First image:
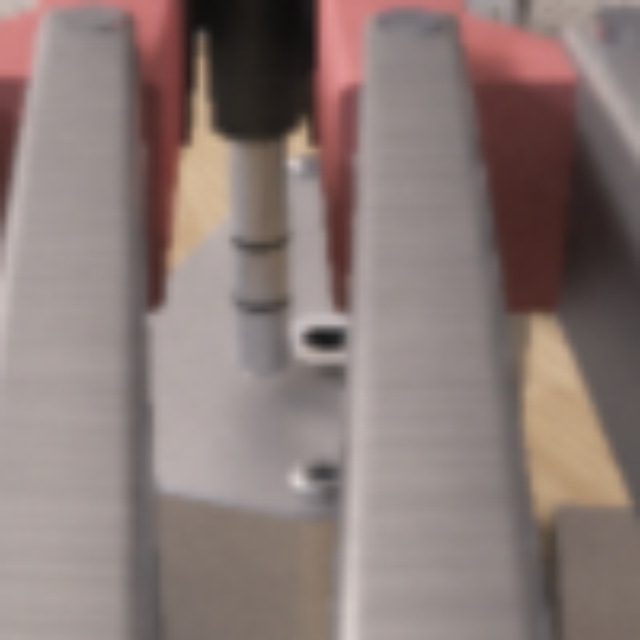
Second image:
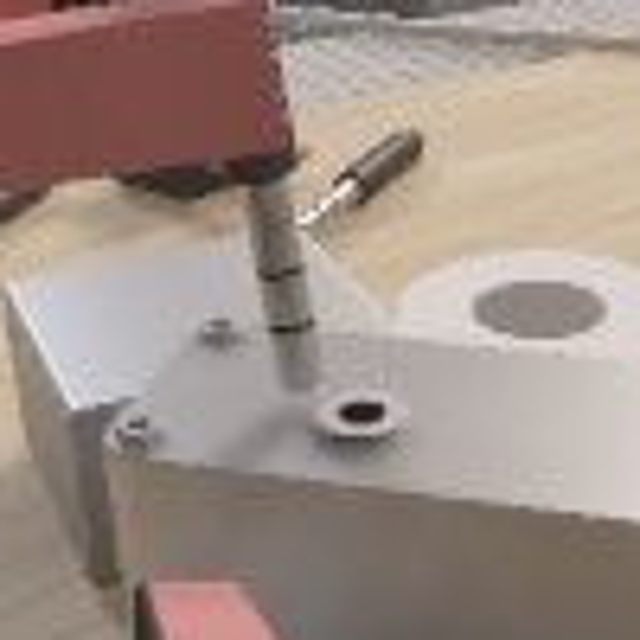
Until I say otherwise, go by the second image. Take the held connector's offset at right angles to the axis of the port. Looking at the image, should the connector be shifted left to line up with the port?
No

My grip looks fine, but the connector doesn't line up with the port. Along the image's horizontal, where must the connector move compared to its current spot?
To the right of it.

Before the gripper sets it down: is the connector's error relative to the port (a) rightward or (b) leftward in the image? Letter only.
b

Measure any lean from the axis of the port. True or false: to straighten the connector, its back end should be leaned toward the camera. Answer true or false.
true

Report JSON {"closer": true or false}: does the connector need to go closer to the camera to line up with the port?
{"closer": true}

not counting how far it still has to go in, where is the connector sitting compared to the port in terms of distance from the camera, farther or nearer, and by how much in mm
farther, 7.3 mm

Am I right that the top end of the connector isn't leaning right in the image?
Yes

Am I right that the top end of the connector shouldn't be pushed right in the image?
No

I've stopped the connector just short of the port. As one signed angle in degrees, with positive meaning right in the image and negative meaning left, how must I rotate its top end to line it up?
6°
